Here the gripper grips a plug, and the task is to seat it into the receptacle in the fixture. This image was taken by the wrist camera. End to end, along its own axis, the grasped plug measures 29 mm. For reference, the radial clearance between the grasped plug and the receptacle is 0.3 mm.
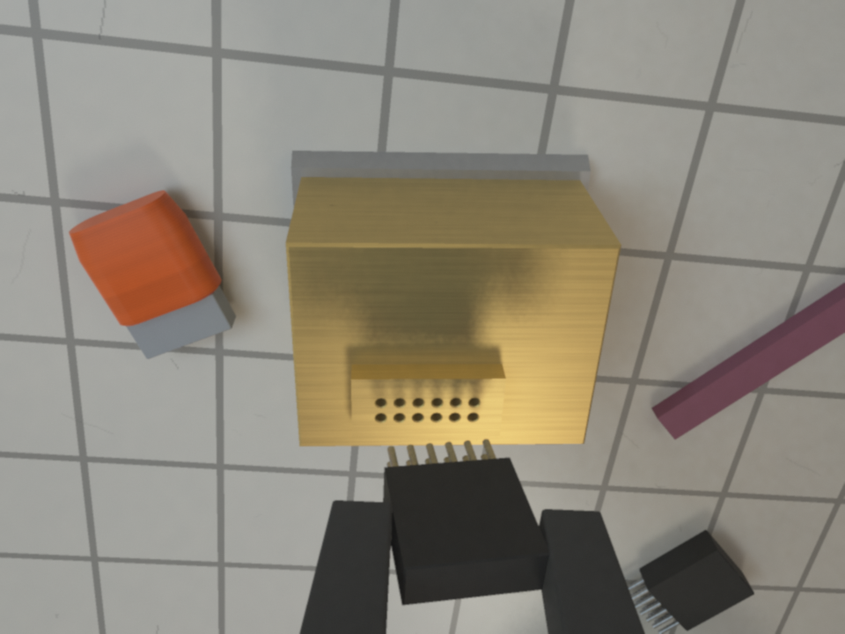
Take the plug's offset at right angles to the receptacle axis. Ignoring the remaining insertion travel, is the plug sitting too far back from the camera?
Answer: Yes.
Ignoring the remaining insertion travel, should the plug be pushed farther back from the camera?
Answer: No.
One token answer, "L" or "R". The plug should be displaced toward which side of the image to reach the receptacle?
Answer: L
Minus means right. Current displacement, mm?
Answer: -1 mm
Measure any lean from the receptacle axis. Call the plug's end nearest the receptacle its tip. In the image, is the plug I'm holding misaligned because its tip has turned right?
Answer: No
